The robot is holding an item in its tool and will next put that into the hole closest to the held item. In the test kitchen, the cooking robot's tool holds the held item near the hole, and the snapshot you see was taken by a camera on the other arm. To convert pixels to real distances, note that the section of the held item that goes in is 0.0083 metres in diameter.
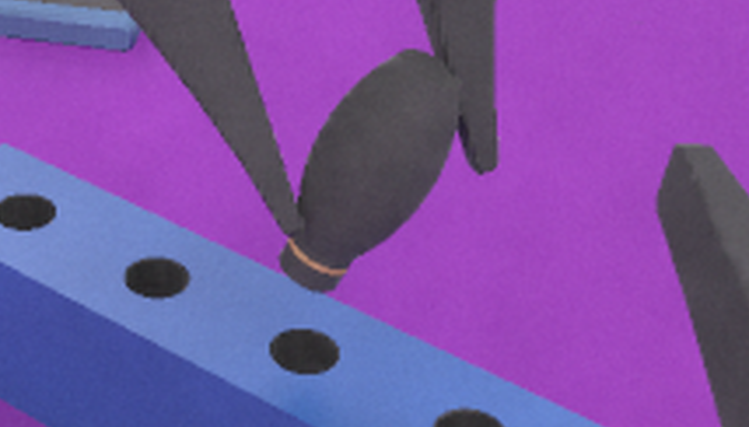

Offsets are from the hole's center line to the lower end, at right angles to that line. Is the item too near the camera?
No

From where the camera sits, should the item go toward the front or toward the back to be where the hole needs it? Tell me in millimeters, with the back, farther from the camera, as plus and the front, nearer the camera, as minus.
-2.1 mm

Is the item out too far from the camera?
Yes

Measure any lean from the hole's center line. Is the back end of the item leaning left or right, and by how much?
Right, 22°

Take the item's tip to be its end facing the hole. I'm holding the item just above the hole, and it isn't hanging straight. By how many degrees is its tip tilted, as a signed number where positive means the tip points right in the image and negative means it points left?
-22°

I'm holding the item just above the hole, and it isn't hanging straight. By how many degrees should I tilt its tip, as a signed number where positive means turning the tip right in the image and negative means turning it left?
22°

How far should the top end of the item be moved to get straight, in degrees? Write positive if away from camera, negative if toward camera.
-6°

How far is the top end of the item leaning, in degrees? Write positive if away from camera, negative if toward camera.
+6°

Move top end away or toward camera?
toward
